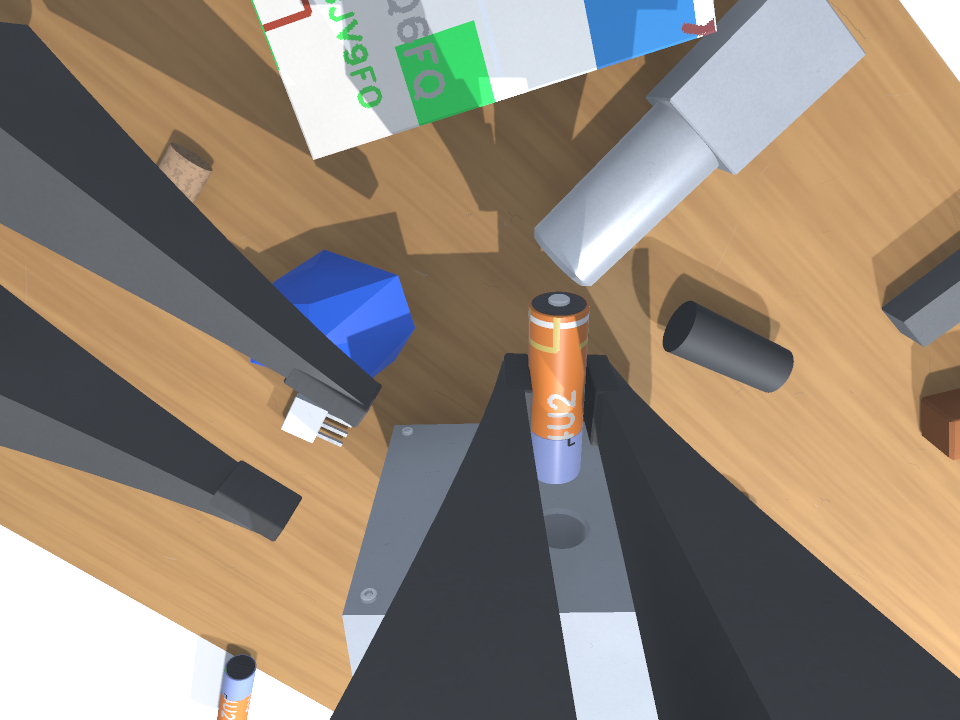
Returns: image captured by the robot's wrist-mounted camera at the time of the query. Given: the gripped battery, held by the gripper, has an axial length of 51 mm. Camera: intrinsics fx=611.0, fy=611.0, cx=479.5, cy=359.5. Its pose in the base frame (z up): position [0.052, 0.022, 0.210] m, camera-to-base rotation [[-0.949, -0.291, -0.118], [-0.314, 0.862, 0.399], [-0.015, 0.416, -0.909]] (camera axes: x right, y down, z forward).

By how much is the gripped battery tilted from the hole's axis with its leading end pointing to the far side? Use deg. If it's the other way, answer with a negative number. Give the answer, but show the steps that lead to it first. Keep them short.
Leading end at (554, 467)
50 mm back along its center line: (559, 302)
If it were straight, that would be at (558, 295)
The difference has a component of 6.7 px to the near side
At about 1.37 px/mm, that's 6.7 / 1.37 = 4.9 mm
Its back end leans asin(4.9 / 50) = 6° that way, so its leading end points to the far side
=> 6
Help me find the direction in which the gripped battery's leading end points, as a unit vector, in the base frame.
[-0.35, 0.93, -0.10]
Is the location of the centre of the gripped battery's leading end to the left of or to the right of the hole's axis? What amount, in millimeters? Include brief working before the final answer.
Leading end at (554, 467), hole at (559, 527)
Gap along the axis ≈ 17.8 mm
Pushed straight in, it lands at (552, 519)
Its miss has a component of 6.8 px left
Scale that way ≈ 3.53 px/mm
Offset = 6.8 / 3.53 = 1.9 mm
=> left, 1.9 mm
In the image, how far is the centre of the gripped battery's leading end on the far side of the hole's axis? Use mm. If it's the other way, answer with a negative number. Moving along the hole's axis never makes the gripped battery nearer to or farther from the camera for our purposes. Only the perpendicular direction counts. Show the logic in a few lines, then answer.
Leading end at (554, 467), hole at (559, 527)
Gap along the axis ≈ 17.8 mm
Pushed straight in, it lands at (552, 519)
Its miss has a component of 7.8 px to the far side
Scale that way ≈ 2.3 px/mm
Offset = 7.8 / 2.3 = 3.4 mm
=> 3.4
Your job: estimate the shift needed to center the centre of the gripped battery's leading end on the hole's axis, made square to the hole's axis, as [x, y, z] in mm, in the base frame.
[-1.4, -0.5, 3.6]
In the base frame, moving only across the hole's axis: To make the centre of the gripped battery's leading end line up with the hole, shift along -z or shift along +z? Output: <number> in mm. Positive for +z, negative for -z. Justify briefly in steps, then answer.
Move right ≈ 1.9 mm, along [-0.93, -0.34, 0.11]
Move to the far side ≈ -3.4 mm, along [-0.11, -0.04, -0.99]
z: 1.9 × 0.11 + -3.4 × -0.99 = 3.6 mm
=> 3.6
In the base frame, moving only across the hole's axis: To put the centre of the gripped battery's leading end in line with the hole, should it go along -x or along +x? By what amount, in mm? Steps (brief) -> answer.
Move right ≈ 1.9 mm, along [-0.93, -0.34, 0.11]
Move to the far side ≈ -3.4 mm, along [-0.11, -0.04, -0.99]
x: 1.9 × -0.93 + -3.4 × -0.11 = -1.4 mm
=> -x, 1.4 mm
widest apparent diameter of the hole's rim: 54 px
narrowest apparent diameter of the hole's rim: 35 px
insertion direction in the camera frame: [0.03, 0.91, 0.42]
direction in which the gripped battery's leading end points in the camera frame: [0.04, 0.86, 0.50]
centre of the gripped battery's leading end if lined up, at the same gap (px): (560, 475)
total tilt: 6°
